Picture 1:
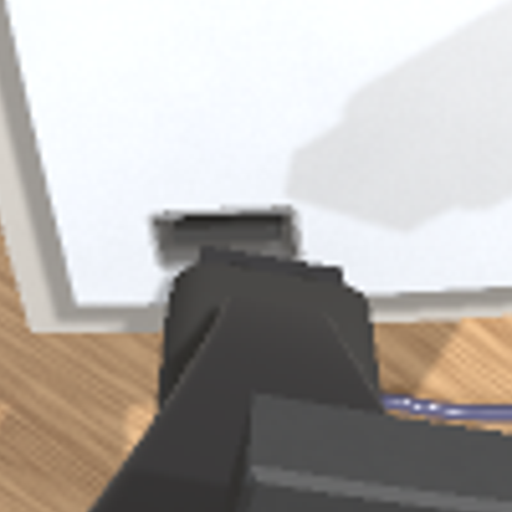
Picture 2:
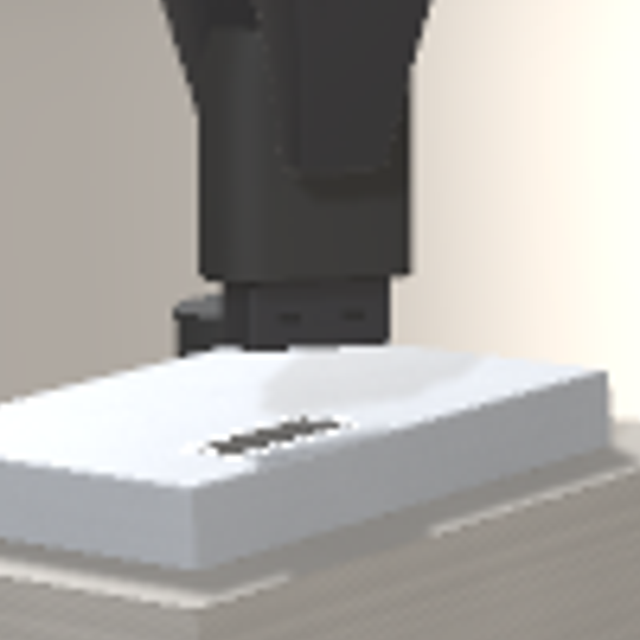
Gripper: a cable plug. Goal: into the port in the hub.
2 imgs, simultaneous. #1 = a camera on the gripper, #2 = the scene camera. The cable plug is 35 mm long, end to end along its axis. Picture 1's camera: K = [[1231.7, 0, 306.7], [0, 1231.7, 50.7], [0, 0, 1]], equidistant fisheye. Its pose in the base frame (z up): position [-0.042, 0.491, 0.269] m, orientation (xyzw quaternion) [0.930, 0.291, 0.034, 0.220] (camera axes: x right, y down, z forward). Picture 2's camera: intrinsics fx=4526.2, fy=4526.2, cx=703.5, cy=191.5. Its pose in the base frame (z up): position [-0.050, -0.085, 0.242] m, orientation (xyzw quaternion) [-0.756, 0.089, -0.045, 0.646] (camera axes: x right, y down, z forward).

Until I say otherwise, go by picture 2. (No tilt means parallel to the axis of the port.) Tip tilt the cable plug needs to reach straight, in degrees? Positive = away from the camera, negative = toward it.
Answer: +4.6°

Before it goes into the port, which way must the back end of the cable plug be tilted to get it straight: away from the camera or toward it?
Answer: The back end must be tilted 4.6° toward the camera.

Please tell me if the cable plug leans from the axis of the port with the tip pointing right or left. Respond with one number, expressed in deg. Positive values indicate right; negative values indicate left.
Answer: -3.5

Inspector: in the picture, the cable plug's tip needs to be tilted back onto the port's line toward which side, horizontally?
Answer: Right

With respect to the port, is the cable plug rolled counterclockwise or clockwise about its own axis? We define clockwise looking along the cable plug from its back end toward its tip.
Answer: clockwise

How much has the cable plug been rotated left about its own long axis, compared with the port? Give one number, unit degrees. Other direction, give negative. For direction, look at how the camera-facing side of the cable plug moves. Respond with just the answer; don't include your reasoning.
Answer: 18.3

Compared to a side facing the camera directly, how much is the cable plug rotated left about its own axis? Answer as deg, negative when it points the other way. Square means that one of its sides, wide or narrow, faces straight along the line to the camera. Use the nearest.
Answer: -27.5

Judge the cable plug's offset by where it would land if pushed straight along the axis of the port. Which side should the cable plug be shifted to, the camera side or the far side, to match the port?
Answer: The camera side, 4 mm.

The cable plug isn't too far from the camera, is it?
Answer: Yes, it is.

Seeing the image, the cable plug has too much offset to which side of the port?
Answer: The right
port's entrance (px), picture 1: [225, 238]
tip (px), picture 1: [267, 279]
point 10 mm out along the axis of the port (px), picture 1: [215, 284]
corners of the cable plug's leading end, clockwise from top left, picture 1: [201, 243], [343, 267], [330, 313], [191, 290]
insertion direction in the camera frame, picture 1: [0.06, -0.43, 0.90]
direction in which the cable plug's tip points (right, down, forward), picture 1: [-0.03, -0.41, 0.91]
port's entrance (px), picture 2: [270, 436]
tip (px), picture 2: [306, 345]
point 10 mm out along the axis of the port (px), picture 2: [265, 347]
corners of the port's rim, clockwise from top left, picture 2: [188, 448], [302, 417], [351, 423], [237, 455]
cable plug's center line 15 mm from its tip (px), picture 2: [306, 211]
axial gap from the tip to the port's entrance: 9 mm
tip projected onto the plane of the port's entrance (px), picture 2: [311, 425]
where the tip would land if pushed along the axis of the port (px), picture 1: [273, 237]

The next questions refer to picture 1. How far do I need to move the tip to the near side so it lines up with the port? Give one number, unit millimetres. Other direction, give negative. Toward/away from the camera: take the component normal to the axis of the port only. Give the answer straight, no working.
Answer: -2

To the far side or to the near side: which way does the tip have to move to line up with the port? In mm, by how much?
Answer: far side, 2 mm
